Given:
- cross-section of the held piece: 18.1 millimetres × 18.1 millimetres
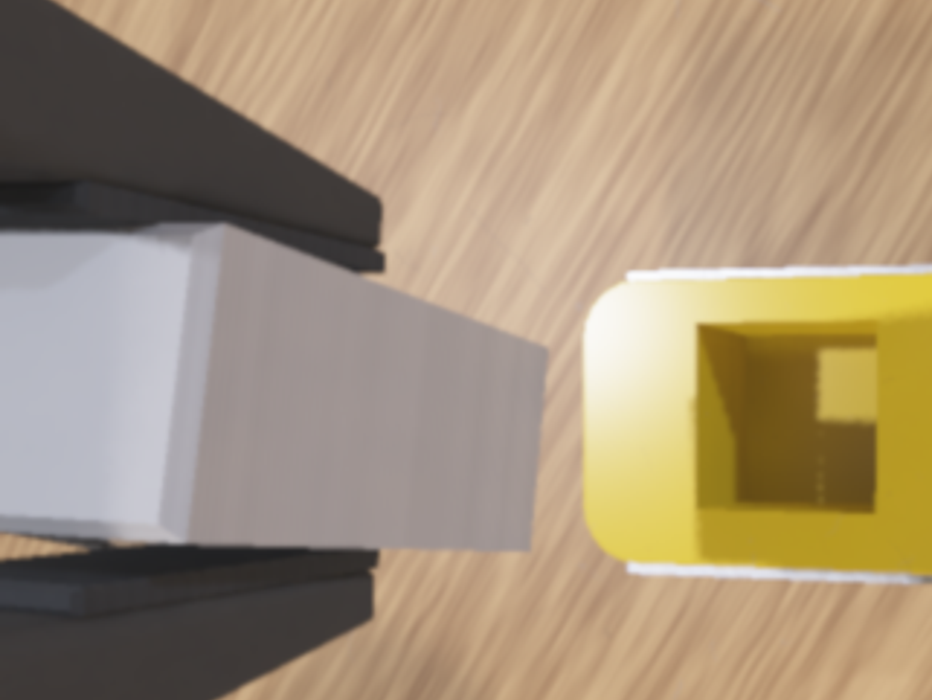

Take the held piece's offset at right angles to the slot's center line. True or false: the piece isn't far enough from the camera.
False

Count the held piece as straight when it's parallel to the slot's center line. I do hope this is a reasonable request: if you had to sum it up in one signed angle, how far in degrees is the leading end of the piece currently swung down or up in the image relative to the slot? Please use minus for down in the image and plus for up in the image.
-7°

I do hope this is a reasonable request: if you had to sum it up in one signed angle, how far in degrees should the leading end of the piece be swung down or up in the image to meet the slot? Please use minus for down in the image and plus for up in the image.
+7°

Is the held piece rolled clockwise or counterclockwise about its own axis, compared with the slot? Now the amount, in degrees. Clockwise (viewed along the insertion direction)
clockwise, 1 degree

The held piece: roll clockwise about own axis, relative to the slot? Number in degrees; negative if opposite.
+1

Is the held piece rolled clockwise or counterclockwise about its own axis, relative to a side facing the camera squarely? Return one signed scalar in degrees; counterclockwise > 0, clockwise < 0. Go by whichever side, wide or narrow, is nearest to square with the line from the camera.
+7

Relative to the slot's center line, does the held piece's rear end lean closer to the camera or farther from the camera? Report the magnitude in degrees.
closer, 1 degree

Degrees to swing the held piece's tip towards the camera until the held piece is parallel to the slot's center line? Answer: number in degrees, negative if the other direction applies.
+1

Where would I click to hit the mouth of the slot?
[784, 416]

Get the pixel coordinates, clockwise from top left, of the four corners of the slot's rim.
[695, 322], [877, 319], [875, 514], [694, 509]

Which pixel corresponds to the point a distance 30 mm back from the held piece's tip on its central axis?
[160, 393]

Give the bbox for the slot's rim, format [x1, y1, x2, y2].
[694, 319, 877, 514]

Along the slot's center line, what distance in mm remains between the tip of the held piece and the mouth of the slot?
29.2 mm

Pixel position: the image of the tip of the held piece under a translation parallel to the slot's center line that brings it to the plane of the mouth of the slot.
[613, 444]
